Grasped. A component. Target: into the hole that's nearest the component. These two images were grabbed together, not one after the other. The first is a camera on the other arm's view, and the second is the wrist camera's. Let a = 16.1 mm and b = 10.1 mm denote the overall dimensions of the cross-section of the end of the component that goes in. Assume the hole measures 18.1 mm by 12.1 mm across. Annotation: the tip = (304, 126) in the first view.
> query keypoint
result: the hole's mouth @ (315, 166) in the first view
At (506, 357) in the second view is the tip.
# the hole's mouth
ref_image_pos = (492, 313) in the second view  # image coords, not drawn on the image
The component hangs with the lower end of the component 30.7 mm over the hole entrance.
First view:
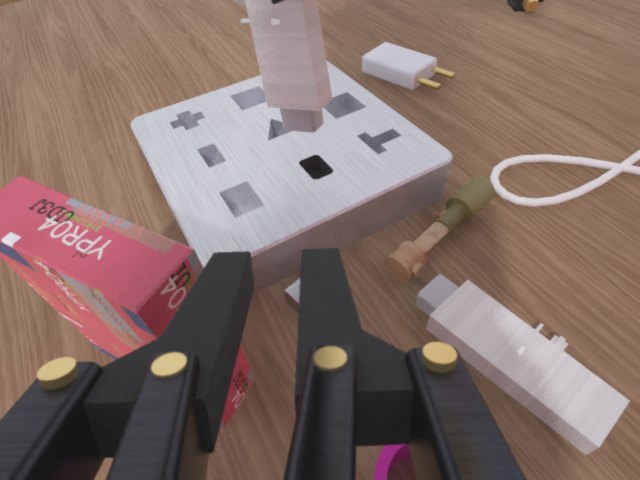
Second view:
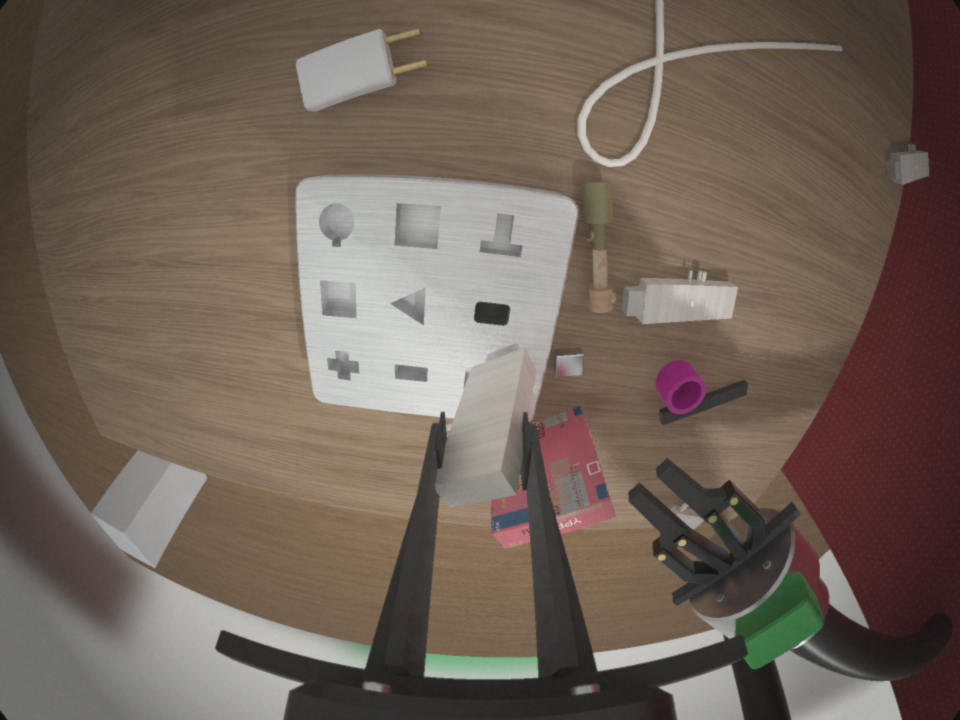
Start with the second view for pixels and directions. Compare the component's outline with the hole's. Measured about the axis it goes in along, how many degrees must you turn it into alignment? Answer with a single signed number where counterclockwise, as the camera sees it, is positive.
-34 degrees
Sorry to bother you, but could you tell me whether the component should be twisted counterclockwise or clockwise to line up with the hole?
Clockwise
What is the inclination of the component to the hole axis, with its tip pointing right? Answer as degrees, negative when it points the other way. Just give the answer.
9
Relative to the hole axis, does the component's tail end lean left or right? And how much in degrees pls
Left, 9°
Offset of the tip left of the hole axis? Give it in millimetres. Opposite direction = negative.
-5
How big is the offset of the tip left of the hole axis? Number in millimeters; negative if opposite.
-5
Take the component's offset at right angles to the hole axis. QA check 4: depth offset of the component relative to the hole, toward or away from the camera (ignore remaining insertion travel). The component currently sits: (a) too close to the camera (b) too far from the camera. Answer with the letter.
b
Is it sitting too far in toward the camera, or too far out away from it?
Too far out away from it
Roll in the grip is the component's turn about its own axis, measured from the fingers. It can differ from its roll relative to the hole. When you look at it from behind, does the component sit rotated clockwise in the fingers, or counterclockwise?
counterclockwise
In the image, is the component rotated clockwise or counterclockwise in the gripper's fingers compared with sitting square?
counterclockwise
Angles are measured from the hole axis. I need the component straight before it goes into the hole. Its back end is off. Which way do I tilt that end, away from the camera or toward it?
Away from the camera.
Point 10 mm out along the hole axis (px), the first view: (314, 150)
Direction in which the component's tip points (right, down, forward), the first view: [0.14, 0.75, 0.64]
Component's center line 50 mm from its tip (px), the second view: (489, 427)
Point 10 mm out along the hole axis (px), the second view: (492, 321)
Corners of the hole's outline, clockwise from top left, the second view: (475, 300), (511, 304), (507, 326), (473, 322)
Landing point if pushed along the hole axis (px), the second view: (503, 327)
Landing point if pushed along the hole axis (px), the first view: (310, 179)
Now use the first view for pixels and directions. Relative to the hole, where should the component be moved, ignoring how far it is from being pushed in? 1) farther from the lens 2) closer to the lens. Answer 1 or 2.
1
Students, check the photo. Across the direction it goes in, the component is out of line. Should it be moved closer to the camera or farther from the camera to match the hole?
Farther
